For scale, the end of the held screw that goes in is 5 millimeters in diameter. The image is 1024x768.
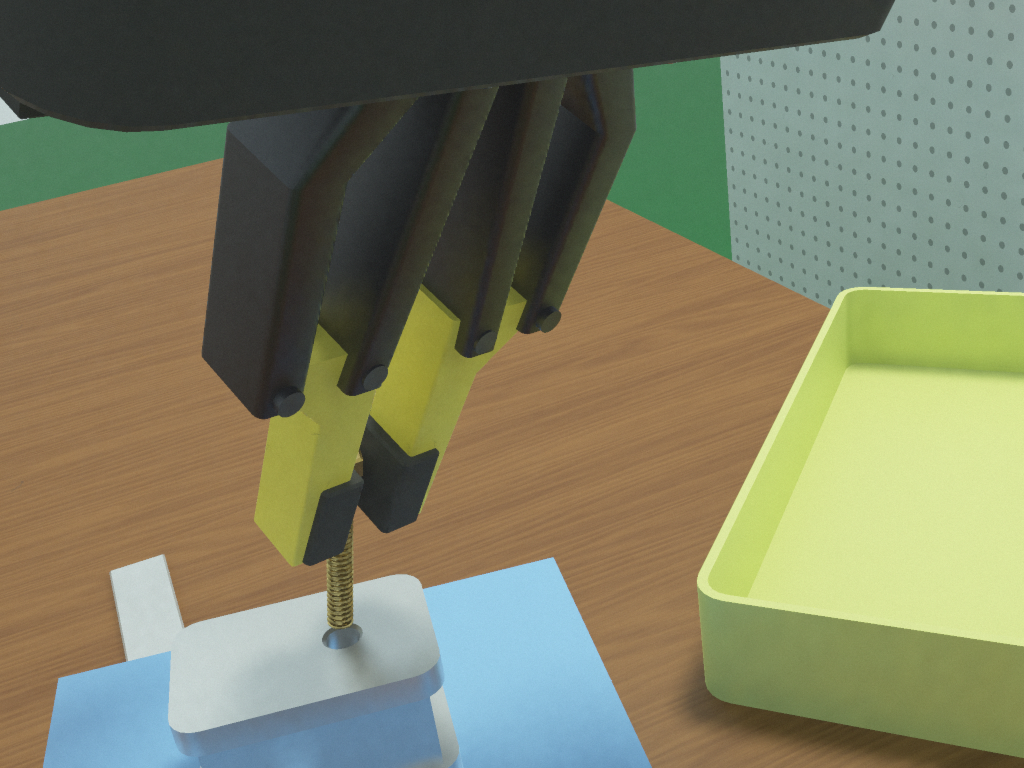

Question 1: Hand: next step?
Swing the held screw's upper end 11° to the left, pivoting on its bottom. Move the held screw 0.36 cm toward the viewer. Then guide it straight in.
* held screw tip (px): x=340, y=622
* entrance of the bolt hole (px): x=342, y=635
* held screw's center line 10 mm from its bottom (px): x=340, y=577
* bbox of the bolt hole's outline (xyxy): [325, 625, 359, 647]
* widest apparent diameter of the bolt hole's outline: 35 px
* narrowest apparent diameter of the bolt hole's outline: 20 px
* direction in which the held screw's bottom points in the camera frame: [-0.05, 0.91, 0.41]
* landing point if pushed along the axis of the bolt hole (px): x=340, y=624
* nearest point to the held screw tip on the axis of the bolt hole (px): x=341, y=633
